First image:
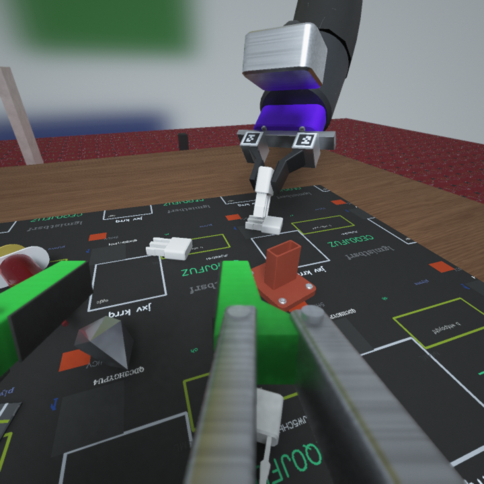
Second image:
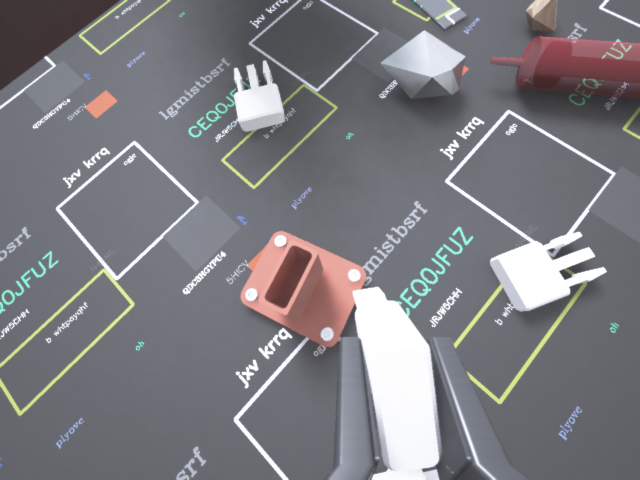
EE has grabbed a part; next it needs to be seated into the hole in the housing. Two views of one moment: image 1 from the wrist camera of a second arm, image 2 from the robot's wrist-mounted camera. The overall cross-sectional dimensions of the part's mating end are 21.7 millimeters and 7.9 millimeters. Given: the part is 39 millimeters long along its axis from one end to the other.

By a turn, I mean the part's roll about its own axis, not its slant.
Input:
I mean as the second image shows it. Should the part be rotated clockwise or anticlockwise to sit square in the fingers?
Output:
clockwise
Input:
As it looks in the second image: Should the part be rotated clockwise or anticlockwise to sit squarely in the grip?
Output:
clockwise
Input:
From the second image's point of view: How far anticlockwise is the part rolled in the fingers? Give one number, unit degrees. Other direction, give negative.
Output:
10
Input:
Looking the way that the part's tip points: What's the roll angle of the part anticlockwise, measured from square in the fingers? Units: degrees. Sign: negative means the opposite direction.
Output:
10
